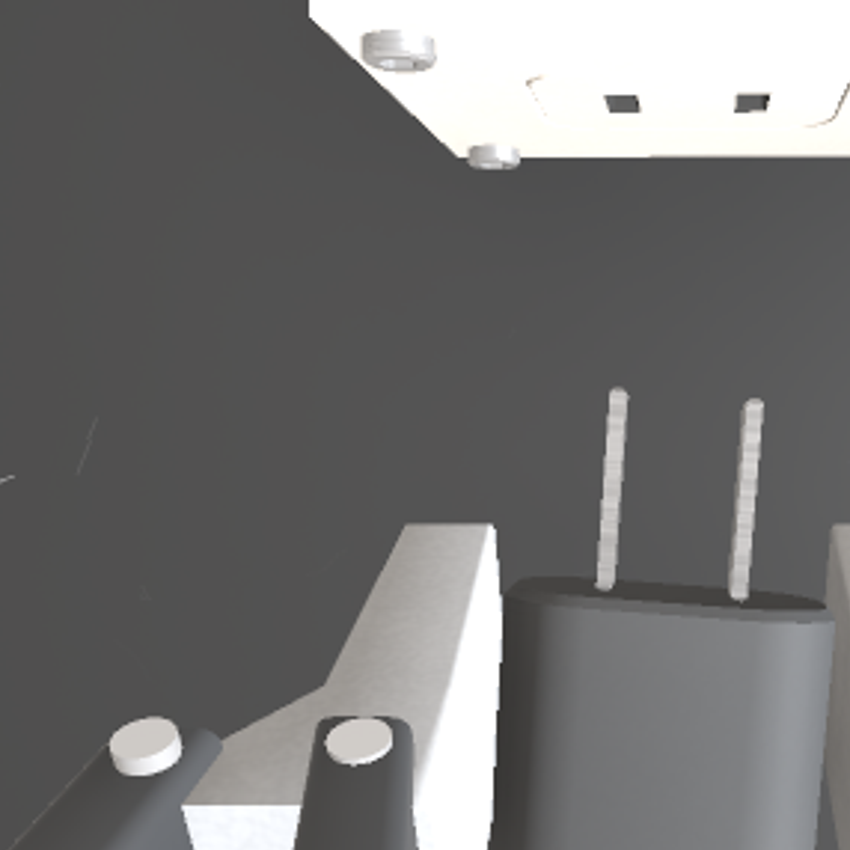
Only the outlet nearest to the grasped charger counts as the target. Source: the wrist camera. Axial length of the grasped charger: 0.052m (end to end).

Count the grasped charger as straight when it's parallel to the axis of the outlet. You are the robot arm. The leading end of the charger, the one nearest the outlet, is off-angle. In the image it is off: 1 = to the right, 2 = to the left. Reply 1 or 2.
1

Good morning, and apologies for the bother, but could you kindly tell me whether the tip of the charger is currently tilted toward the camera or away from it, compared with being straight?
Away

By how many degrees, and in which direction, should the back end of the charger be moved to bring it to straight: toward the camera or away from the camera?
3.4°, away from the camera

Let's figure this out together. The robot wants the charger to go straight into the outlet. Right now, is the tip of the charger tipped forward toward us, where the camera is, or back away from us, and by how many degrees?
Back away from us, 3.4 degrees.

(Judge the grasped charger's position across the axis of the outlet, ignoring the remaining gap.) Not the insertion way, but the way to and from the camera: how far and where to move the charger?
9.3 mm farther from the camera

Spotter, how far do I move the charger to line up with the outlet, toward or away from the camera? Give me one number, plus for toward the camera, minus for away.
-9.3 mm
